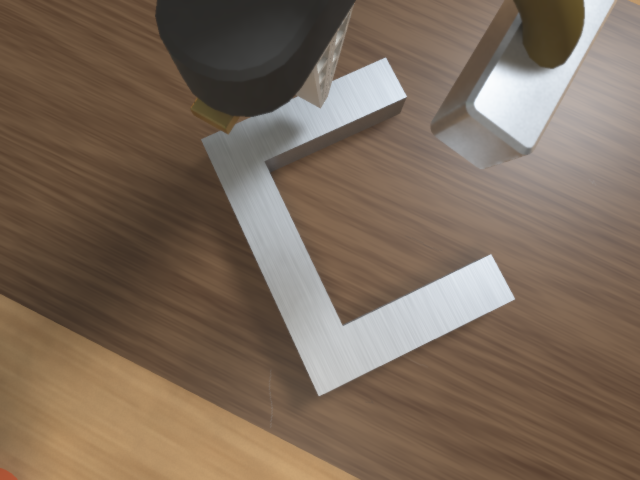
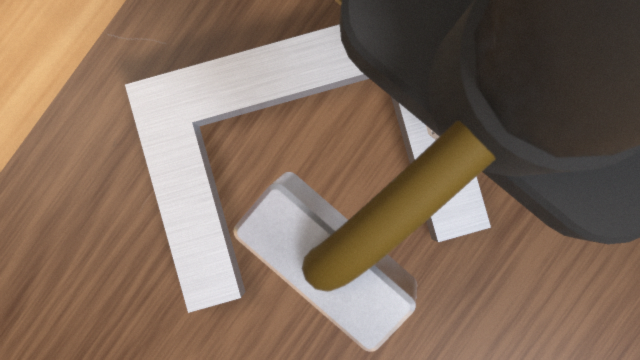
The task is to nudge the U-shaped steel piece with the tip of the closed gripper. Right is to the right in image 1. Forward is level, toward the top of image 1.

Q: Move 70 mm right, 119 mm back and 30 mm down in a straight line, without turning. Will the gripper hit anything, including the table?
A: Yes
